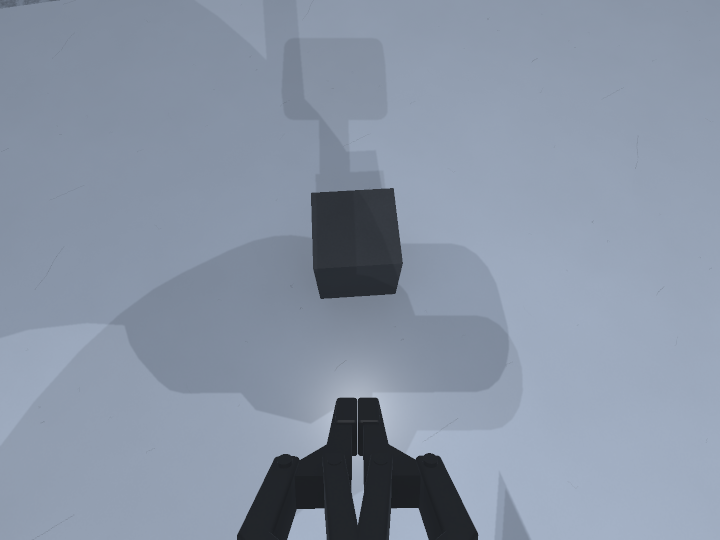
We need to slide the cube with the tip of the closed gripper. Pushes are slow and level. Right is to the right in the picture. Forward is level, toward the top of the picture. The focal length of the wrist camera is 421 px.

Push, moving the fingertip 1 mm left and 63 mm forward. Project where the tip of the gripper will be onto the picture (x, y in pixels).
[355, 266]

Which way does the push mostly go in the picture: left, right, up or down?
up

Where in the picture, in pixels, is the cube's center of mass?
[355, 246]

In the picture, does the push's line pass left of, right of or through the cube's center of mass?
Through it

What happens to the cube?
It slides along with almost no turn.

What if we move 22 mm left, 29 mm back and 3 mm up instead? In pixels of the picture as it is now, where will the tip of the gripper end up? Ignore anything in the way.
[296, 498]

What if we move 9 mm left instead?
[335, 414]

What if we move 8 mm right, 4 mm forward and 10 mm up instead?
[380, 401]
